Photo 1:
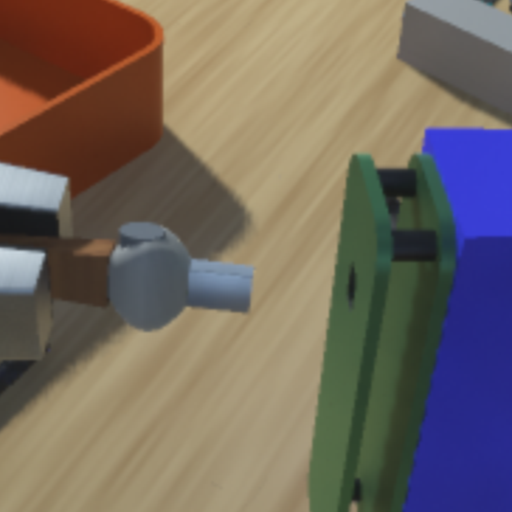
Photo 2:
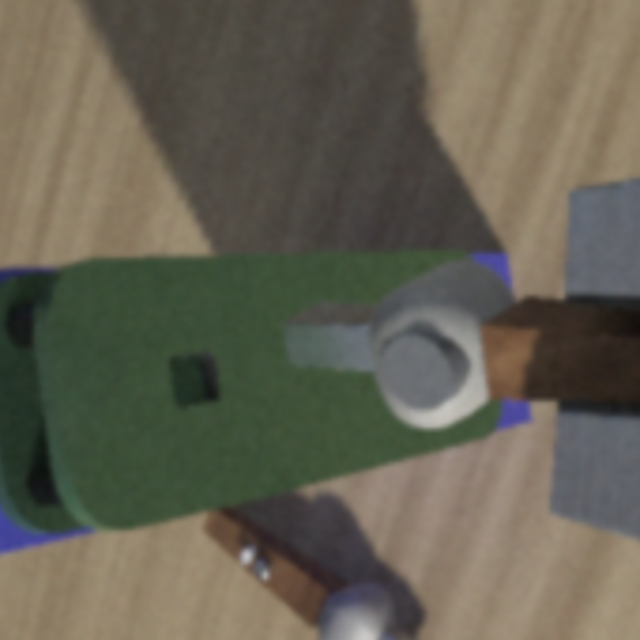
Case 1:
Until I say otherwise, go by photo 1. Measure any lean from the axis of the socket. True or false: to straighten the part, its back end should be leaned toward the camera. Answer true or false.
true

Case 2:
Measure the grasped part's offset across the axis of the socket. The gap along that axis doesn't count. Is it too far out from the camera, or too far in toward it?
Too far in toward the camera, 4 mm.

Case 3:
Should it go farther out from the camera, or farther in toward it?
Farther out from the camera, 4 mm.

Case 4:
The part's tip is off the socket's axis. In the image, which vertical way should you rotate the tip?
Up

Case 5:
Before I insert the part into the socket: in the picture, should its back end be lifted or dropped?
Dropped
